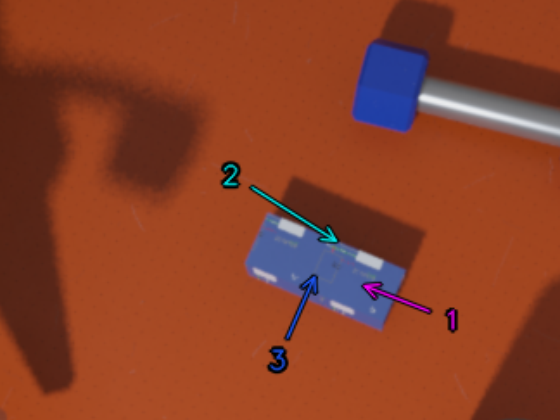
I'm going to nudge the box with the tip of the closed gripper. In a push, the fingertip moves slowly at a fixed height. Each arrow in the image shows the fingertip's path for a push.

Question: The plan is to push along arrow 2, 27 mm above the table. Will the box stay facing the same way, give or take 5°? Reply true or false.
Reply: true
